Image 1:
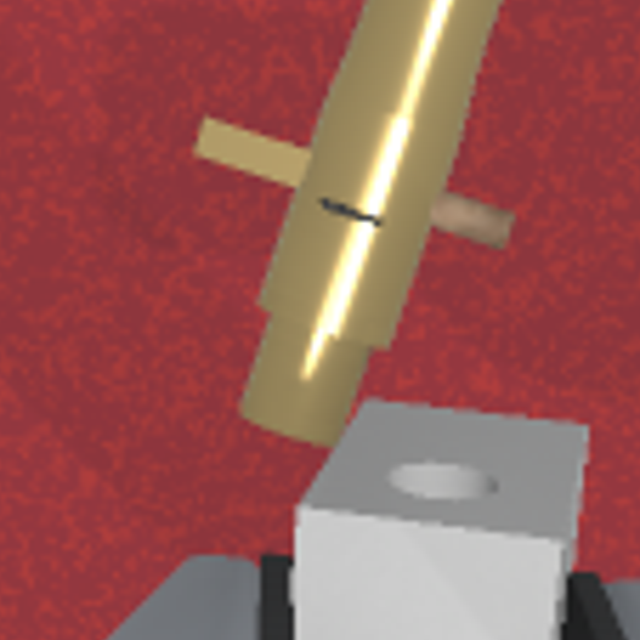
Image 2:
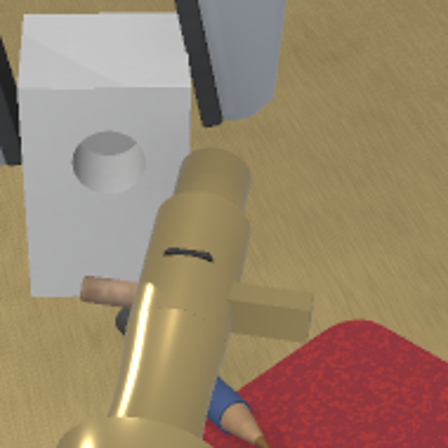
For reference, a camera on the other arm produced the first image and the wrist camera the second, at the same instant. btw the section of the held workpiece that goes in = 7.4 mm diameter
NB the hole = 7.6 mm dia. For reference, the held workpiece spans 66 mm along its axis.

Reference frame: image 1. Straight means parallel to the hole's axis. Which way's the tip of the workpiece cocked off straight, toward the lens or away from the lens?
Toward
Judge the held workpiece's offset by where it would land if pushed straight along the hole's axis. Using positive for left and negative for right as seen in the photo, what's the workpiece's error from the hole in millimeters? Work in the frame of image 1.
+11 mm
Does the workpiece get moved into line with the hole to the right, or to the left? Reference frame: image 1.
right
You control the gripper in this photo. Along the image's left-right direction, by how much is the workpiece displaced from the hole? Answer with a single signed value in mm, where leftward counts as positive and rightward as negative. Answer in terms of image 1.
+11 mm
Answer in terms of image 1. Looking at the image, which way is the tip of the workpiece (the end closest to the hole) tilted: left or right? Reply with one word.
left
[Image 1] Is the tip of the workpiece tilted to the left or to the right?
The tip is tilted to the left.
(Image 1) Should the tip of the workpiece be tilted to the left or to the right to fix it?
The tip should be tilted to the right.
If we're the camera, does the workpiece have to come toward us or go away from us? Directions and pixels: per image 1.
toward us
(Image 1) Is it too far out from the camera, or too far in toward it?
Too far out from the camera, 1 mm.
